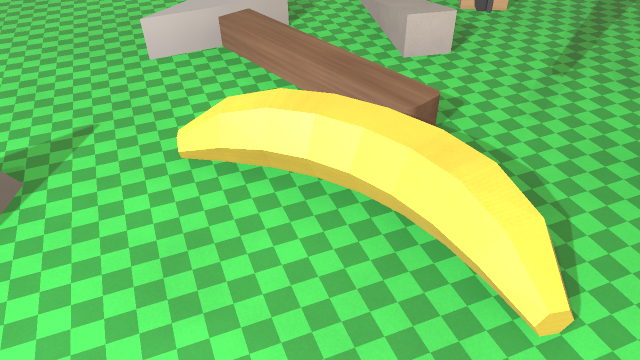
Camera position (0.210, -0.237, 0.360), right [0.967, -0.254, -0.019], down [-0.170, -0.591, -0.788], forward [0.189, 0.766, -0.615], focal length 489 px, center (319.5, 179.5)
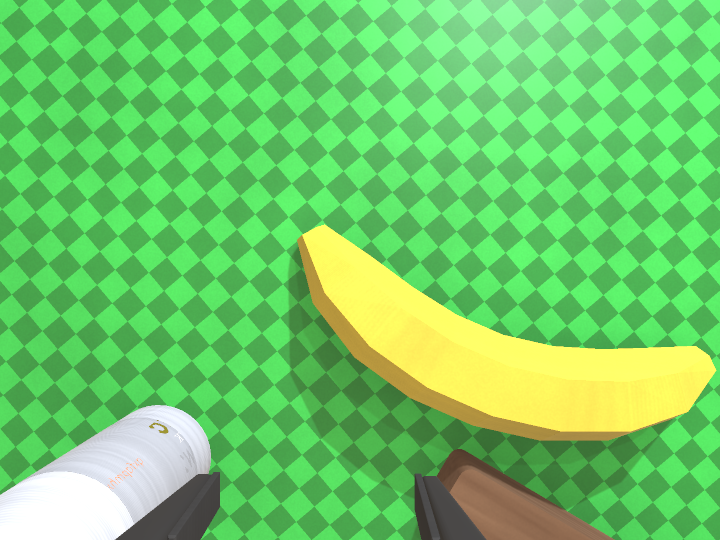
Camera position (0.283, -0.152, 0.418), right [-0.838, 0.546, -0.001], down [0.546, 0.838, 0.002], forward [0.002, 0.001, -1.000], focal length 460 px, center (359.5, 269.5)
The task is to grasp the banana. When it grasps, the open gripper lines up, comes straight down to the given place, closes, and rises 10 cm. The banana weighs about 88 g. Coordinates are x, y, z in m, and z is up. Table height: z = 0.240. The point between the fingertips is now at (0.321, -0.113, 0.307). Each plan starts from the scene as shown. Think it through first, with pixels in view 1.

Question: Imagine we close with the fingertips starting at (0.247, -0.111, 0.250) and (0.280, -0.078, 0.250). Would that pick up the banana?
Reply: Open fingertips: (337, 197) and (391, 133)
Their height above the table: 0.010 m
Way in: clear.
The fingers overlap it by 0.019 m from their tips.
Width at the pads: 0.034 m
Once gripped, the pads press on it about 5° from head-on.
Weight: about 88 g
Center of mass: (363, 162), 0.007 m horizontally from the middle of where it's gripped
The pads can hold that.
Answer: Yes

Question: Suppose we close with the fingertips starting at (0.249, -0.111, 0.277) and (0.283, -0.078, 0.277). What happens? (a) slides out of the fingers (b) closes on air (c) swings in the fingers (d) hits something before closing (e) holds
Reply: Open fingertips: (345, 131) and (403, 73)
Their height above the table: 0.037 m
Way in: clear.
Between the pads: nothing. They close 0.007 m short of it.
Answer: b
